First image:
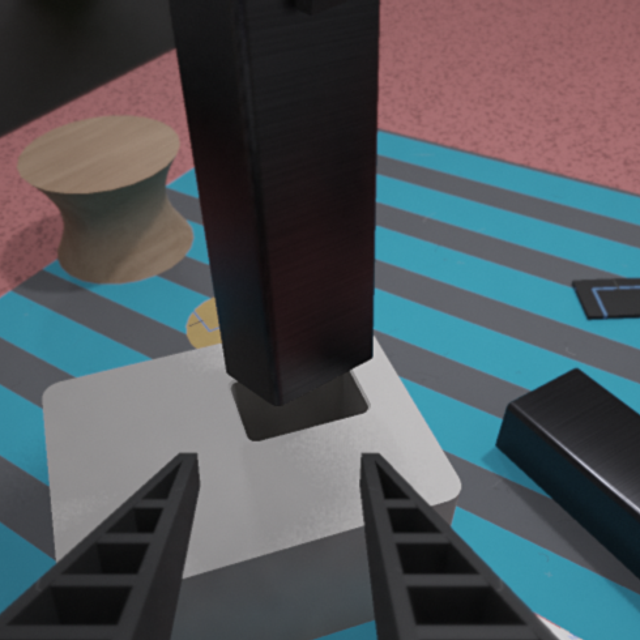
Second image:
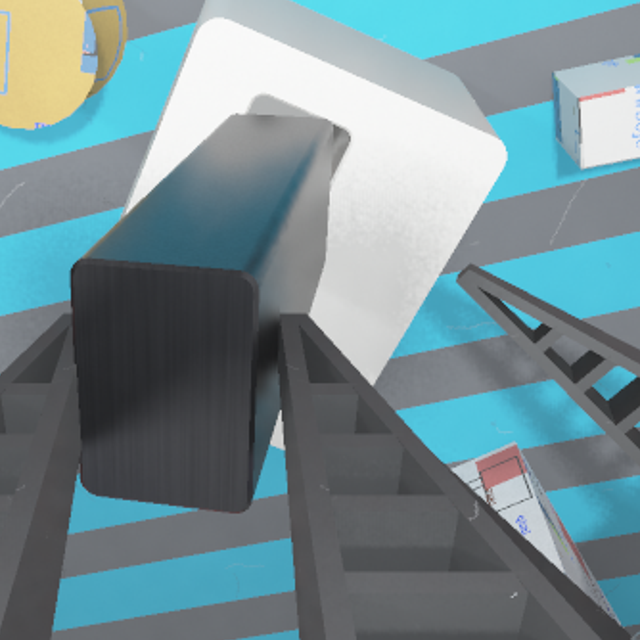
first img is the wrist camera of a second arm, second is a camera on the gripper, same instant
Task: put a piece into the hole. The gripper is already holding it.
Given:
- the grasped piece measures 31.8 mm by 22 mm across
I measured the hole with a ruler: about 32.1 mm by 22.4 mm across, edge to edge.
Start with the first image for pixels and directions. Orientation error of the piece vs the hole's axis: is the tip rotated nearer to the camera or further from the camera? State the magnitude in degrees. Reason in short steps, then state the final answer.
Tip at (300, 365)
50 mm back along its center line: (285, 147)
If it were straight, that would be at (288, 166)
The difference has a component of 23.6 px further from the camera
At about 2.52 px/mm, that's 23.6 / 2.52 = 9.4 mm
Its rear end leans asin(9.4 / 50) = 11° that way, so its tip points nearer to the camera
Answer: Nearer, 11 degrees

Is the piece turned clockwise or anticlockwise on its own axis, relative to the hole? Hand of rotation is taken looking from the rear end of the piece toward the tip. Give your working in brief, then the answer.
Across its tip, its midline runs from (250, 389) to (345, 343)
Matched to the hole, that would run from (240, 378) to (358, 353)
So it's rolled about 23° anticlockwise
Answer: Anticlockwise

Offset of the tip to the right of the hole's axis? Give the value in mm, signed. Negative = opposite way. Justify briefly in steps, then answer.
Tip at (300, 365), hole at (297, 395)
Gap along the axis ≈ 10.0 mm
Pushed straight in, it lands at (301, 394)
Its miss has a component of 4.0 px to the right
Scale that way ≈ 3.84 px/mm
Offset = 4.0 / 3.84 = 1.0 mm
Answer: 1.0

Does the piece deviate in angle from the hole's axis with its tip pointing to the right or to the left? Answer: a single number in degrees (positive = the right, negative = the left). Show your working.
Tip at (300, 365)
50 mm back along its center line: (285, 147)
If it were straight, that would be at (288, 166)
The difference has a component of 1.4 px to the left
At about 5.21 px/mm, that's 1.4 / 5.21 = 0.3 mm
Its rear end leans asin(0.3 / 50) = 0° that way
Answer: 0
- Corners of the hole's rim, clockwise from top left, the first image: (228, 382), (341, 353), (371, 409), (249, 442)
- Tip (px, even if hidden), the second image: (276, 192)
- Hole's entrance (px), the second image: (274, 180)
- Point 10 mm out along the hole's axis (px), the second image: (275, 197)
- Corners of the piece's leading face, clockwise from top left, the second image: (228, 115), (331, 120), (322, 267), (225, 259)
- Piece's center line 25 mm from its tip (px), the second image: (256, 227)
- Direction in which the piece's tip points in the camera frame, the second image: [0.20, -0.39, 0.90]
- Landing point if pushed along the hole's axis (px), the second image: (276, 176)
